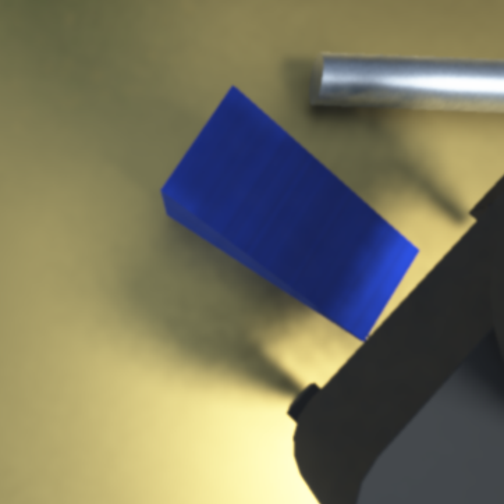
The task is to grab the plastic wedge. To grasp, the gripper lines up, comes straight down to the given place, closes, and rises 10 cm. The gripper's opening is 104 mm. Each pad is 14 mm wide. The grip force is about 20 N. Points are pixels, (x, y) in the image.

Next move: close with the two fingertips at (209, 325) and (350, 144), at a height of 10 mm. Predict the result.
It's held firmly, and lifts cleanly.
